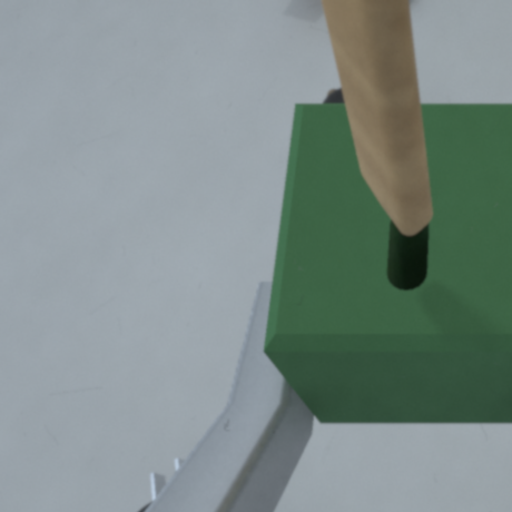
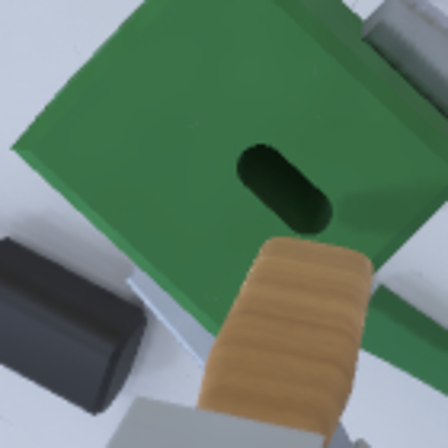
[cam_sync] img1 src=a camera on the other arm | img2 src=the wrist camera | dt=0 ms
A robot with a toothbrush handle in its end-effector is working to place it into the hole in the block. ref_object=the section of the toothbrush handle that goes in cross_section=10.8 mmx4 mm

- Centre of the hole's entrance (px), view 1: [408, 247]
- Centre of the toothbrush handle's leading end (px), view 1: [400, 213]
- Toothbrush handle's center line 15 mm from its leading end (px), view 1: [383, 117]
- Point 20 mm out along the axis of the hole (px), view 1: [389, 161]
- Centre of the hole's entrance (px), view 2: [284, 190]
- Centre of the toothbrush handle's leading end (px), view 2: [319, 255]
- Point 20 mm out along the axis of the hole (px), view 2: [279, 241]
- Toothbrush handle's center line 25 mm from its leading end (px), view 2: [297, 320]
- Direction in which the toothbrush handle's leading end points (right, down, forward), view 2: [0.13, -0.06, 0.99]
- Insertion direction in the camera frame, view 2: [0.07, -0.13, 0.99]
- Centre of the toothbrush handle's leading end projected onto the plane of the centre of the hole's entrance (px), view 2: [320, 211]
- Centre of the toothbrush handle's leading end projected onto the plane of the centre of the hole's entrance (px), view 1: [414, 278]
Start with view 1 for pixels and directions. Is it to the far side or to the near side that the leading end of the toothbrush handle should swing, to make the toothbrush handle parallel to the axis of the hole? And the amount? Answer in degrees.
5° to the far side
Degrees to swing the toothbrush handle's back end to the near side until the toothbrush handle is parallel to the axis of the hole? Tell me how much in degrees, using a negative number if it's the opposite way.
+5
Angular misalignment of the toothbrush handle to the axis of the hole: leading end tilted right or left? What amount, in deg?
1° left
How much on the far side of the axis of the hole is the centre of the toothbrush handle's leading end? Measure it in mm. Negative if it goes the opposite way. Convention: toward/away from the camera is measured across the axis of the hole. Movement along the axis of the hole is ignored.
-4.4
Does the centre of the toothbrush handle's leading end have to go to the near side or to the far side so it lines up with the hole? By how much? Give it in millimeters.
4.4 mm to the far side
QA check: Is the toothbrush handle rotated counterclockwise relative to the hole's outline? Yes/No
Yes
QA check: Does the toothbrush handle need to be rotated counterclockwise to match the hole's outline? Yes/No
No
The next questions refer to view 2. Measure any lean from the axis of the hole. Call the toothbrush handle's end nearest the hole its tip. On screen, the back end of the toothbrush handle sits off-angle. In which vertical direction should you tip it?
Down
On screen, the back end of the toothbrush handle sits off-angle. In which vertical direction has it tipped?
Up
